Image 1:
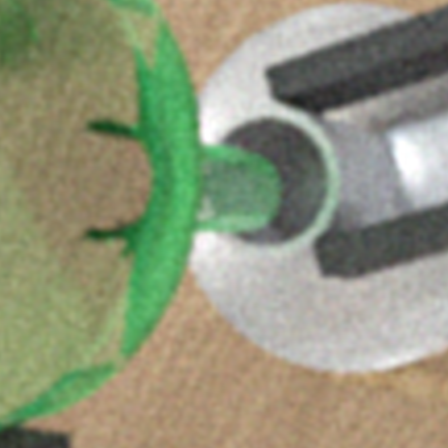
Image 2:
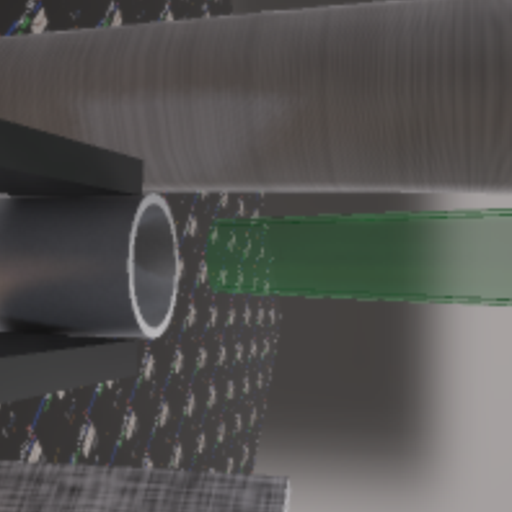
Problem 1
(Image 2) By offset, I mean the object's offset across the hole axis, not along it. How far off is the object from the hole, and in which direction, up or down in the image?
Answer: 1.6 mm up
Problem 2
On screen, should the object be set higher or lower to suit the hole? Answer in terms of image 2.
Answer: lower
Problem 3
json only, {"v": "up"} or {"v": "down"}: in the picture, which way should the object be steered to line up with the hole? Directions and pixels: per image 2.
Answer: {"v": "down"}
